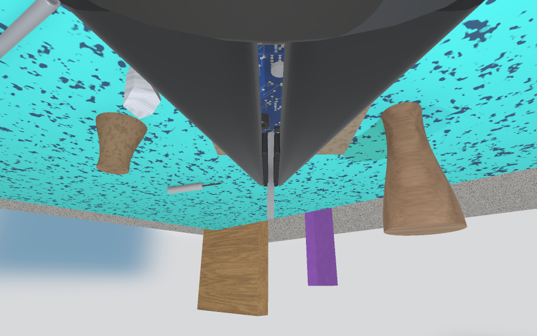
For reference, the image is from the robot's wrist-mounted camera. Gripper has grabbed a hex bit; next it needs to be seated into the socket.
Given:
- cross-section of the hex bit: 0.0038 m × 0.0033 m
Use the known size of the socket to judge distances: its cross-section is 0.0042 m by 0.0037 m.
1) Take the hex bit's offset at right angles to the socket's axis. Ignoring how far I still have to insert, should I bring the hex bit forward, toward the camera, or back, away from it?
I should bring it back.
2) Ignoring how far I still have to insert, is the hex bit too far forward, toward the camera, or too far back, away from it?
It's too far forward.
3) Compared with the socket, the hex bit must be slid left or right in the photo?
Left
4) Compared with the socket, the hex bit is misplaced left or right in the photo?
Right
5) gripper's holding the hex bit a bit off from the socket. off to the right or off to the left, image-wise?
to the right
